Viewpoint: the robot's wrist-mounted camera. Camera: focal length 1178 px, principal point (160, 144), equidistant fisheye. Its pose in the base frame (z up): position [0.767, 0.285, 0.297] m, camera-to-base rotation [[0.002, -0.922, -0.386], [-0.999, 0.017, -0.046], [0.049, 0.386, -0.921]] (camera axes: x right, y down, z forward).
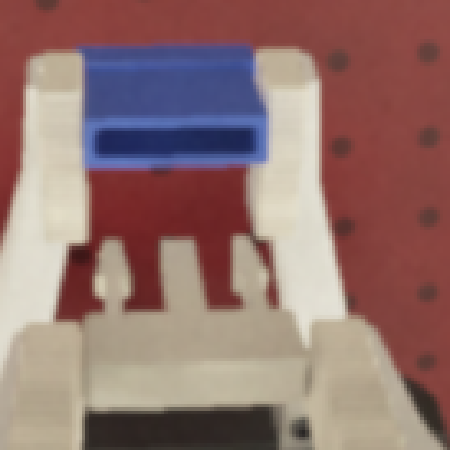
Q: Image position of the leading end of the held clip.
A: (176, 249)
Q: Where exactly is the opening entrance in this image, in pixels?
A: (176, 142)
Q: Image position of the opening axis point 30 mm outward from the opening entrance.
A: (191, 216)
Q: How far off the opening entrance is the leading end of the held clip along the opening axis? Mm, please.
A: 10.5 mm
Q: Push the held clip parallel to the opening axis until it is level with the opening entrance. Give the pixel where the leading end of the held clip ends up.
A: (172, 222)
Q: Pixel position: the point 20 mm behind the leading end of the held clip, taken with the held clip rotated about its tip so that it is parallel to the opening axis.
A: (186, 308)
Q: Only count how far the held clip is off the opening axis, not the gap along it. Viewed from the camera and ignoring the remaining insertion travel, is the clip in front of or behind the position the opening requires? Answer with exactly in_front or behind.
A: behind
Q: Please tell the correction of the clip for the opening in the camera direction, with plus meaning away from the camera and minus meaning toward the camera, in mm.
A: -14.3 mm
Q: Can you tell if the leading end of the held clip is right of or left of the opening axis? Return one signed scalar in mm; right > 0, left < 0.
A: -3.2
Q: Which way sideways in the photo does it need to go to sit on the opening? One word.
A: right
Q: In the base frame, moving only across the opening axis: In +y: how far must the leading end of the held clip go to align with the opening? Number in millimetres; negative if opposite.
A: -0.7
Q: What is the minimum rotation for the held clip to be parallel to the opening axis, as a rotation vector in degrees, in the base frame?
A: [0, 0, 0]
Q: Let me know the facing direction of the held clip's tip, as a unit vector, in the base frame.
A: [-0.03, 0.01, -1.00]
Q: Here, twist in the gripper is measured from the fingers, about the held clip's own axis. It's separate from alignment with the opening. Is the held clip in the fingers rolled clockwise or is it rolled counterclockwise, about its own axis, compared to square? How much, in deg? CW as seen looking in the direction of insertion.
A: 0°
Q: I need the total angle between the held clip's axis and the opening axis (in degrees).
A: 0
